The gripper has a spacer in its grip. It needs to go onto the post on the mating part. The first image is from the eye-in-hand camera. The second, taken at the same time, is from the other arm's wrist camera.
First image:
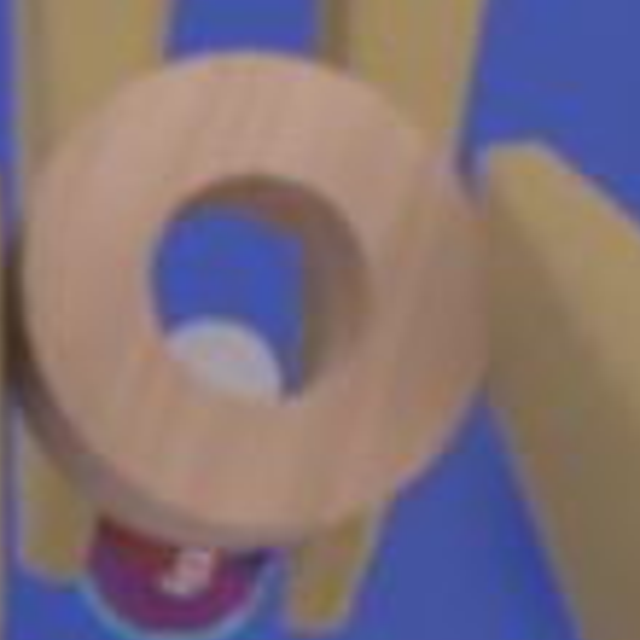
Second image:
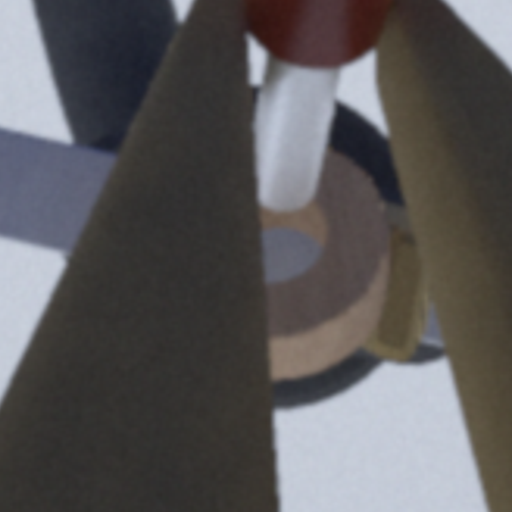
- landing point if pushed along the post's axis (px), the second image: [278, 197]
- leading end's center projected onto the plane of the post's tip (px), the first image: [213, 350]

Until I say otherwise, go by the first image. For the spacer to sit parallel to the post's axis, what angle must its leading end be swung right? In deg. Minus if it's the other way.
10

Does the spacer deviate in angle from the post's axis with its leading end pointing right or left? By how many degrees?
10° left
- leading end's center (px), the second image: [271, 232]
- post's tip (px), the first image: [213, 385]

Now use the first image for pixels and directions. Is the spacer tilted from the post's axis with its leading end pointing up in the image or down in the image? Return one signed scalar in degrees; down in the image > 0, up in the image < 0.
-3

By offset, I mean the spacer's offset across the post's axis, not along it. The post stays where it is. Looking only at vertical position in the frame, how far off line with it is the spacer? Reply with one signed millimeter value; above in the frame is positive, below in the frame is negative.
+2.3 mm

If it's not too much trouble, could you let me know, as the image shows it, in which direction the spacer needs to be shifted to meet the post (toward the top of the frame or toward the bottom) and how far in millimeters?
Toward the bottom of the frame, 2.3 mm
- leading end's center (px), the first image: [220, 319]
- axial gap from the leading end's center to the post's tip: 0.0080 m
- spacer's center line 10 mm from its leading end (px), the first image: [260, 286]
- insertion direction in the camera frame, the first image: [-0.03, 0.34, 0.94]
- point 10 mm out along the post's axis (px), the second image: [272, 226]
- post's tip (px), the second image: [281, 181]
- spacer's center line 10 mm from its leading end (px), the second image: [278, 273]

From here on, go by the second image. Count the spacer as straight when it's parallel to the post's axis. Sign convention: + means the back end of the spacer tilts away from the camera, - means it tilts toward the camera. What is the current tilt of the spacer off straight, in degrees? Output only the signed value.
+3

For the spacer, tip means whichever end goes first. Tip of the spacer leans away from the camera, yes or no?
No
